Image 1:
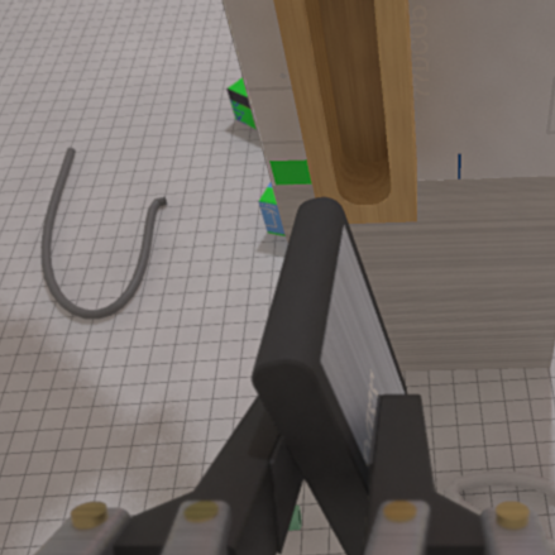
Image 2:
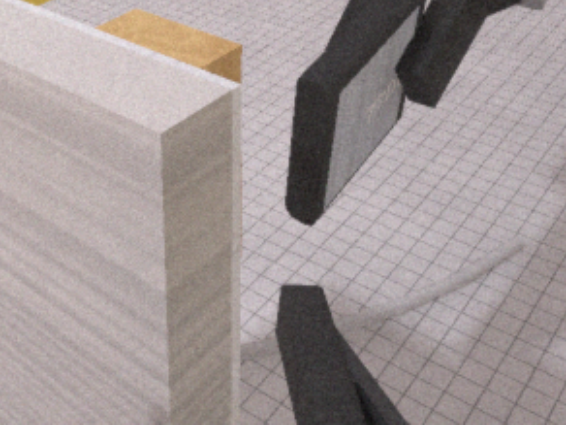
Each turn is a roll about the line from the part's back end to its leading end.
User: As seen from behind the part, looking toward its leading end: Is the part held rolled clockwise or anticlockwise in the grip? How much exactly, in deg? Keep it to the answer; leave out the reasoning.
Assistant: 14° anticlockwise

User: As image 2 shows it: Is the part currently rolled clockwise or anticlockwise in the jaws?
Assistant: Clockwise
